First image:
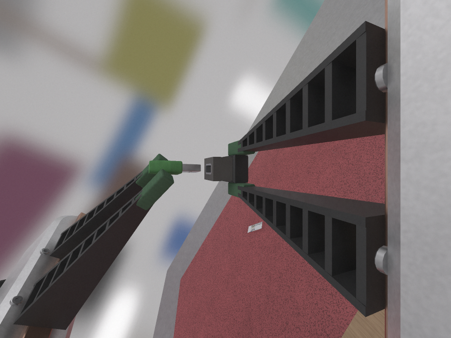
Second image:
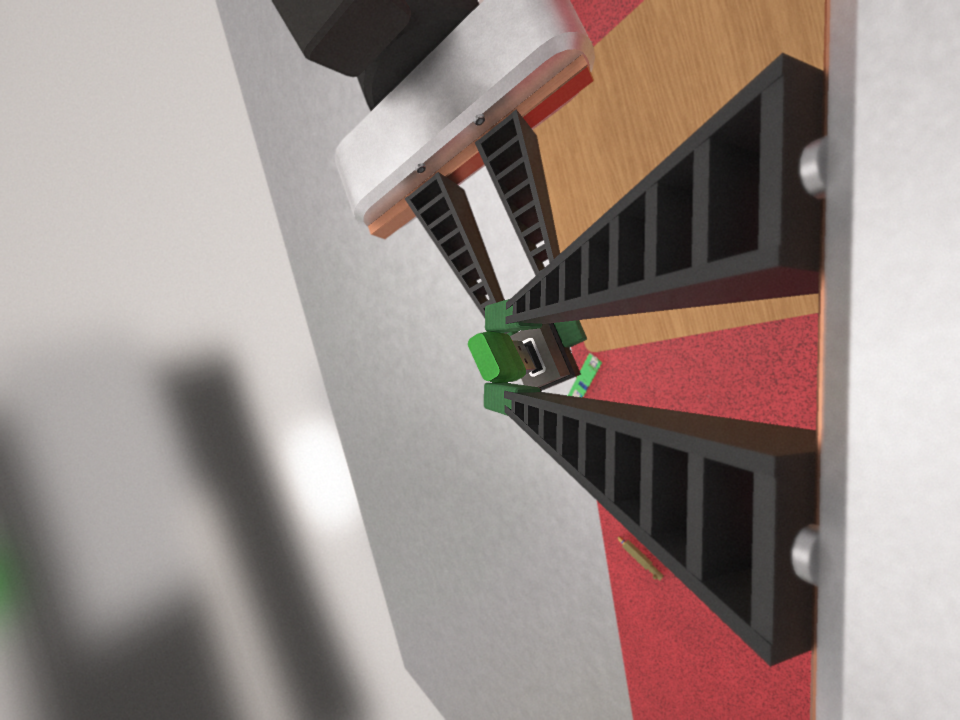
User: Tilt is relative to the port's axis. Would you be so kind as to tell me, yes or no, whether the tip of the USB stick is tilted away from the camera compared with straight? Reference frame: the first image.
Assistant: Yes
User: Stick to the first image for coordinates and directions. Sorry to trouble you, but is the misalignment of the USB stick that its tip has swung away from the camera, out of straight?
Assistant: Yes
